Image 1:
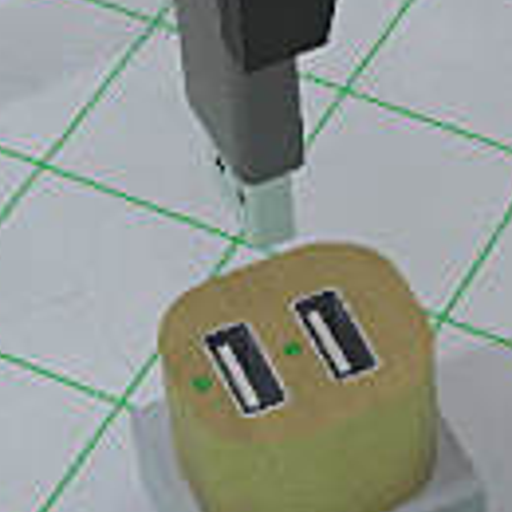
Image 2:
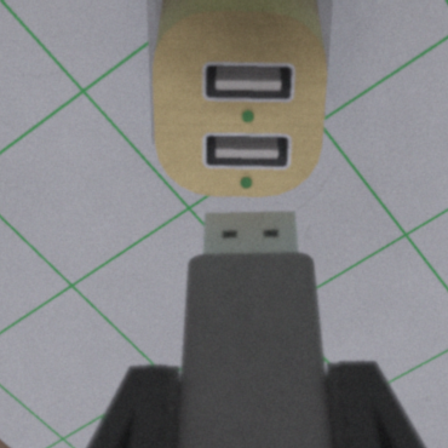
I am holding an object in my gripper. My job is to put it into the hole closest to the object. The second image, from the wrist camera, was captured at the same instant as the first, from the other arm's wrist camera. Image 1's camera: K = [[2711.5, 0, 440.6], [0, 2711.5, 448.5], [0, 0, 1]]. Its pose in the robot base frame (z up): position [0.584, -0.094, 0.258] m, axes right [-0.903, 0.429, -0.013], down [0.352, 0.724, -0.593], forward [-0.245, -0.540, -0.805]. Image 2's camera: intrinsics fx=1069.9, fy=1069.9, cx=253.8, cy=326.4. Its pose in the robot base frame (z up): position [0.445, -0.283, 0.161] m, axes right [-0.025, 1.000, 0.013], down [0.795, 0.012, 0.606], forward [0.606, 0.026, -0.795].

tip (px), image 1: (253, 208)
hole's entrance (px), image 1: (245, 368)
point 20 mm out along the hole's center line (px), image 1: (232, 255)
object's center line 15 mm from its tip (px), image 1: (243, 112)
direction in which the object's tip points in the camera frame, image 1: [0.01, 0.59, 0.80]
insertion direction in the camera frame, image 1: [0.01, 0.59, 0.80]
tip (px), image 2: (250, 225)
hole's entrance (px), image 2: (247, 151)
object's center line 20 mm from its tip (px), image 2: (252, 314)
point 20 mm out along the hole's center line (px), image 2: (248, 219)
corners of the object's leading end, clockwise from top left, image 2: (204, 211), (295, 209), (295, 238), (205, 240)
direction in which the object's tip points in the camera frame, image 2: [-0.01, -0.61, 0.80]
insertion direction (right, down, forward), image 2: [-0.01, -0.61, 0.80]
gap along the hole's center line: 26.4 mm
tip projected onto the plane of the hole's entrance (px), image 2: (248, 133)
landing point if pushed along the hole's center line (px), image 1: (269, 360)
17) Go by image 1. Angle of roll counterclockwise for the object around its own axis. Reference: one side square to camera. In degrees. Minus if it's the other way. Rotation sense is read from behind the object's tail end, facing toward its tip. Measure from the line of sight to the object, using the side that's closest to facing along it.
21
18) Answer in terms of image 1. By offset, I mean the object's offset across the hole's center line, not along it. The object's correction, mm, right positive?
-2.9 mm
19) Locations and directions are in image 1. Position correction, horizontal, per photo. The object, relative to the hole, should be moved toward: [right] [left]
Left
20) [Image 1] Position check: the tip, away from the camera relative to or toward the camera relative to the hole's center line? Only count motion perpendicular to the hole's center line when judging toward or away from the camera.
away
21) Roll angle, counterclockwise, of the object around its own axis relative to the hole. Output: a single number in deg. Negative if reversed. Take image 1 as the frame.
2
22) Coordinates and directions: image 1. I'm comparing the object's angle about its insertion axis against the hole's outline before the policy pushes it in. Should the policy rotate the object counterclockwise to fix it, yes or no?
No.
